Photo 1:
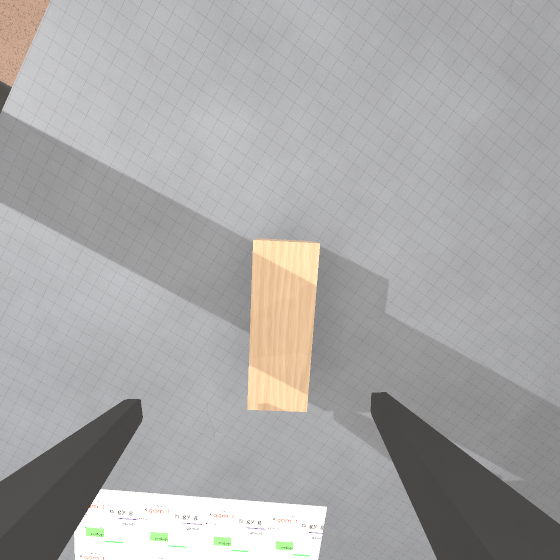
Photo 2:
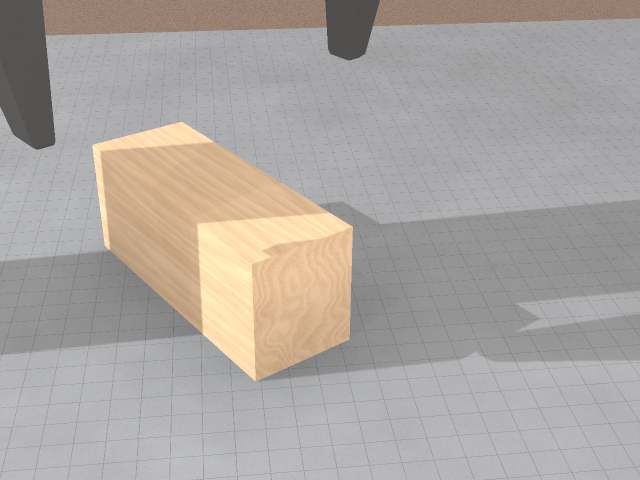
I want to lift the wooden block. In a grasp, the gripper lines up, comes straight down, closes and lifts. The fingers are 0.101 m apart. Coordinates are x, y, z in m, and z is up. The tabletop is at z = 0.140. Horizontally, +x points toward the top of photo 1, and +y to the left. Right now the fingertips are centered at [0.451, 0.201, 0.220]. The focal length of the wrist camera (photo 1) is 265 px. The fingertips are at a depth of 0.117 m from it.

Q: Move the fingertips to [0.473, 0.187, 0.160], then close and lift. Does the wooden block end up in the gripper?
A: Yes
